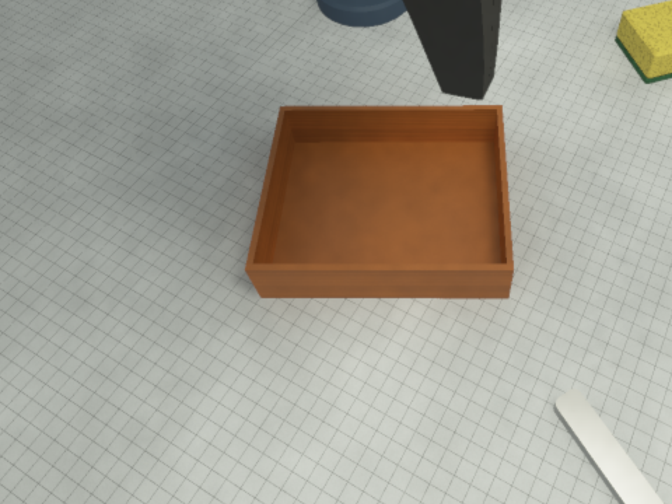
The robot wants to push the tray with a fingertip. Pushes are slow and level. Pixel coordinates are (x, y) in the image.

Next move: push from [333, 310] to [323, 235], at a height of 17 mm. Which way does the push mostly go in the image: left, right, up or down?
up

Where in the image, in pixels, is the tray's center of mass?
[388, 202]

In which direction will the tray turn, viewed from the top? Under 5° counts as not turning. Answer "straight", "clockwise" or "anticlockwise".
clockwise
